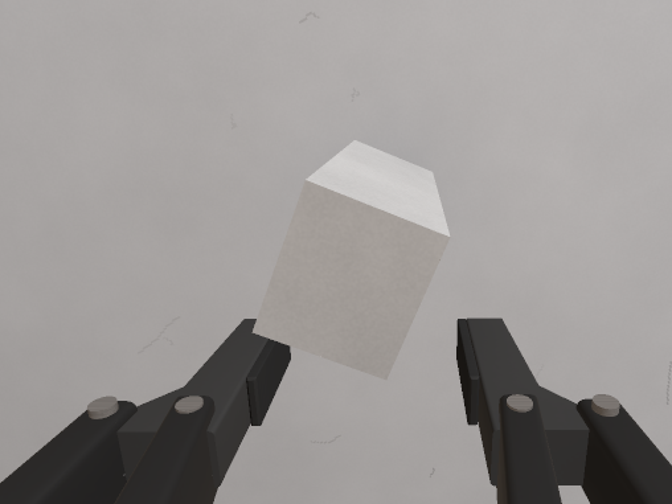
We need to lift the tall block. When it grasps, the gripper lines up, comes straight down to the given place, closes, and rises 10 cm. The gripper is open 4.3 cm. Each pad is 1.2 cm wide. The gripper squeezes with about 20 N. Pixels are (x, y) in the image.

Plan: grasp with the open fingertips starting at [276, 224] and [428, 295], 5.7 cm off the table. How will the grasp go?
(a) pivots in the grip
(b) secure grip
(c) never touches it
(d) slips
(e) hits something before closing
b
